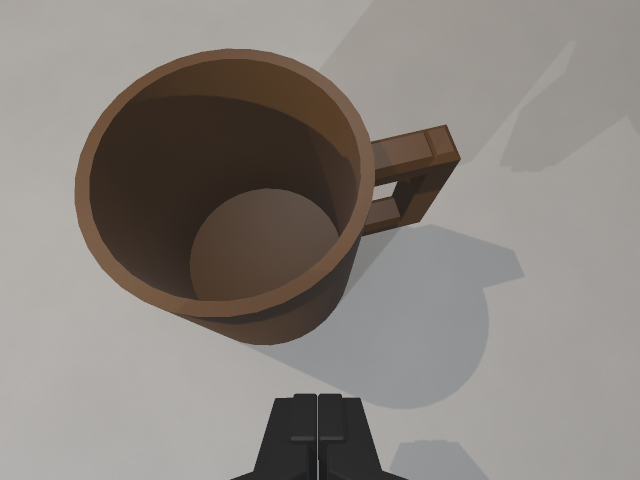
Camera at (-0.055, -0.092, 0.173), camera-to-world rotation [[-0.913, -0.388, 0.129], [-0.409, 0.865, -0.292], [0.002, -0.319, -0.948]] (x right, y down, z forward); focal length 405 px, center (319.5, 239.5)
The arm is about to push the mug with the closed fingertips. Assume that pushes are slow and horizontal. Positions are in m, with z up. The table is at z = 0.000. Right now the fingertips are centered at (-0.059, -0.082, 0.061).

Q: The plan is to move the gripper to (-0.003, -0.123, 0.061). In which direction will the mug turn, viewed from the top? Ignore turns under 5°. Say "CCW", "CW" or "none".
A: CW

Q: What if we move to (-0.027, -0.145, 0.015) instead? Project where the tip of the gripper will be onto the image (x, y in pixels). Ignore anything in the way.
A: (308, 224)

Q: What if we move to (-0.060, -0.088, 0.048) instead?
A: (328, 398)

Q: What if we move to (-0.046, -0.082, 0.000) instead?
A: (288, 390)

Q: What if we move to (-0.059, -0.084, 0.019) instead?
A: (320, 402)

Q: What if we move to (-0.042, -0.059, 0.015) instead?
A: (246, 450)
